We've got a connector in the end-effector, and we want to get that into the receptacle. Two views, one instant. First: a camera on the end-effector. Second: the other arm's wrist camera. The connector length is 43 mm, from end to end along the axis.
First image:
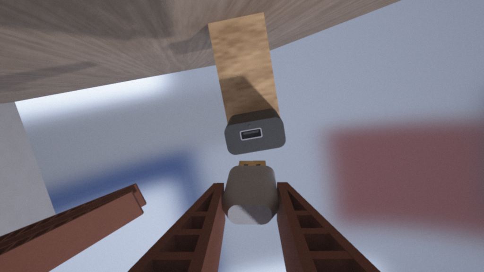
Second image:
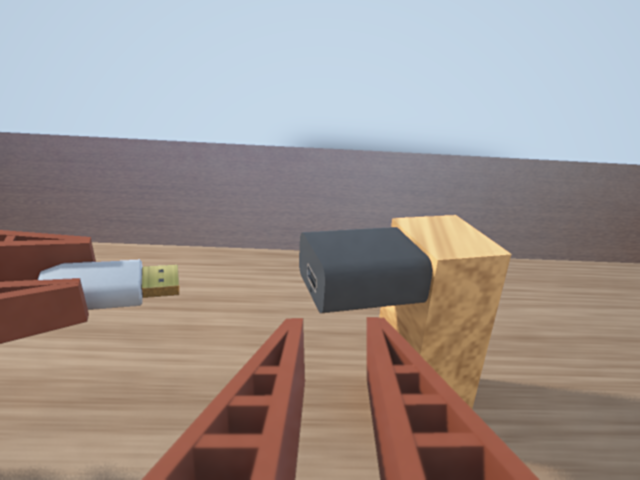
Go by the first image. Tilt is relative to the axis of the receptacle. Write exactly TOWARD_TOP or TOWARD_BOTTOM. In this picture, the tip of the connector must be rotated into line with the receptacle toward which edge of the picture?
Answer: TOWARD_BOTTOM
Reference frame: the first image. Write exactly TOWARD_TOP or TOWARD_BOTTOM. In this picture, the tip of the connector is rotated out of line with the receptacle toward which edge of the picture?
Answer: TOWARD_TOP
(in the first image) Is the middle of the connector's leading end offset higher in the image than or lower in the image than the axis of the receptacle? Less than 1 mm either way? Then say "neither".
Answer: Lower
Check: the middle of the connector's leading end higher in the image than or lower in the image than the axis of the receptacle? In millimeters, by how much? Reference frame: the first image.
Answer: 3.6 mm lower
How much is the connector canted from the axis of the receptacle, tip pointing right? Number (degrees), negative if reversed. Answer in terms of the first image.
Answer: 1
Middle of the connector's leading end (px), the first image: [252, 165]
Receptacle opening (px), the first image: [251, 134]
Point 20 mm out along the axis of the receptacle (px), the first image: [251, 142]
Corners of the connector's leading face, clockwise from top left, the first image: [239, 160], [265, 160], [265, 169], [239, 169]
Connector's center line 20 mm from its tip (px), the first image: [251, 183]
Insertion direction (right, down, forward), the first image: [0.03, -0.23, 0.97]
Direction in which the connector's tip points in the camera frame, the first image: [0.06, -0.26, 0.96]
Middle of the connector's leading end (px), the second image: [178, 279]
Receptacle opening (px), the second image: [311, 277]
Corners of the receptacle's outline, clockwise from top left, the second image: [308, 264], [316, 280], [315, 291], [307, 275]
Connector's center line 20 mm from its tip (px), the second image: [116, 283]
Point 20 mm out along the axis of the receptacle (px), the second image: [259, 282]
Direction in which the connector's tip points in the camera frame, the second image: [0.95, -0.04, 0.31]
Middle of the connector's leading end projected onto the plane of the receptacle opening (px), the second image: [312, 269]
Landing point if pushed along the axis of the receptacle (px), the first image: [252, 139]
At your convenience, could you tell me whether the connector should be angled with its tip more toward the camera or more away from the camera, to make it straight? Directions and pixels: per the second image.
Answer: Toward
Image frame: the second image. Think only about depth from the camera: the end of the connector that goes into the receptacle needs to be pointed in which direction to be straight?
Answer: Toward the camera
